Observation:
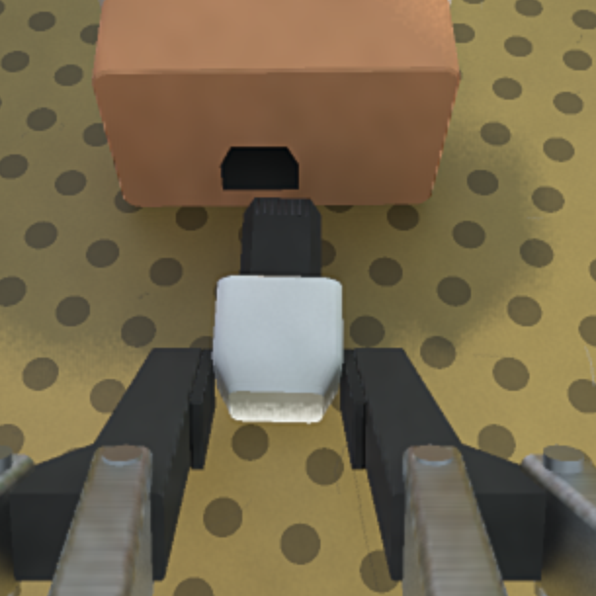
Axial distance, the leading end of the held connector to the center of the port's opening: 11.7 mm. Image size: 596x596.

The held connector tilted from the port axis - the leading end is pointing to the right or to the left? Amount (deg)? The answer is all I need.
Right, 2 degrees
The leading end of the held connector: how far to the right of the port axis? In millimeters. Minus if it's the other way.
4.4
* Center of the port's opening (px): (259, 169)
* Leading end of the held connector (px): (282, 217)
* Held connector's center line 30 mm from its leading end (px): (277, 361)
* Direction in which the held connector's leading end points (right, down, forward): [0.03, -0.85, 0.53]
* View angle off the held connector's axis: 56 degrees
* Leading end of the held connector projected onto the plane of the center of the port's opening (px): (282, 168)
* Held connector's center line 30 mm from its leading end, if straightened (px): (284, 362)
